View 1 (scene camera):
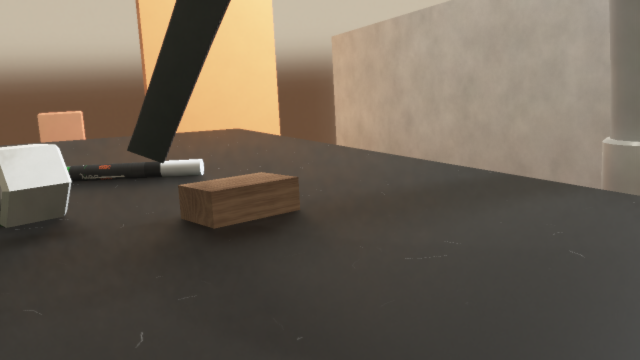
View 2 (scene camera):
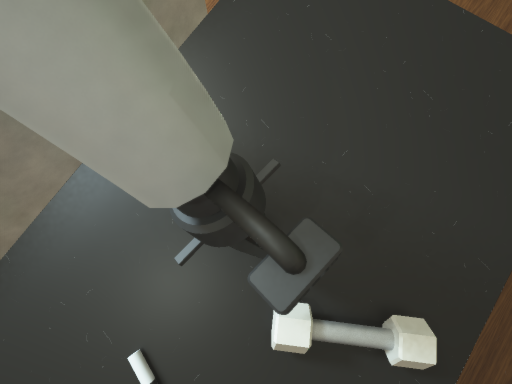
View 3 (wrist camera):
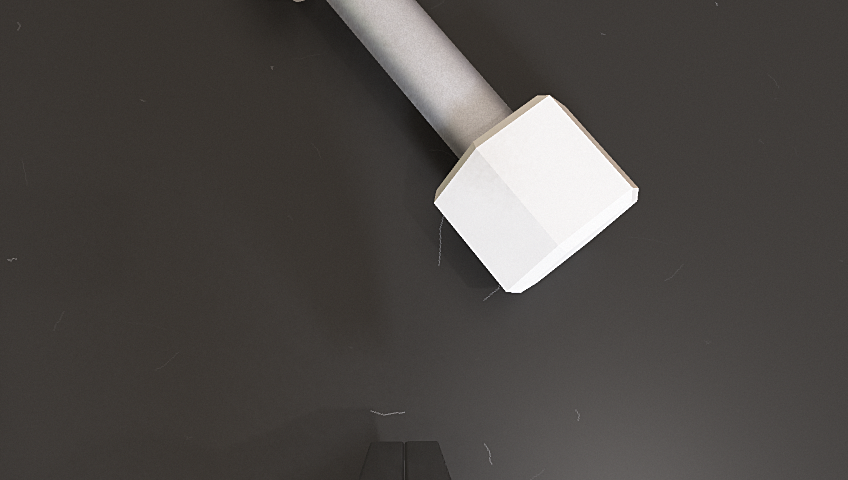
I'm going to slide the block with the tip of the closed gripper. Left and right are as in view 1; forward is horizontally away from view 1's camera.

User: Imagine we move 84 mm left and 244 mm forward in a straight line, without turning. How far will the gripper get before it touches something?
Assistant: All the way
